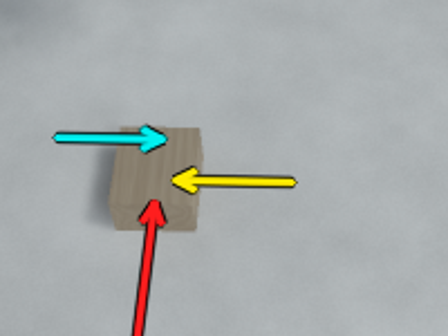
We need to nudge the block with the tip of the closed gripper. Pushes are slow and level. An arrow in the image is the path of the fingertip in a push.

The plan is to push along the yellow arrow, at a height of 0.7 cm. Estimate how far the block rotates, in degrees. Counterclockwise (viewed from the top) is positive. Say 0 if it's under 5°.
0
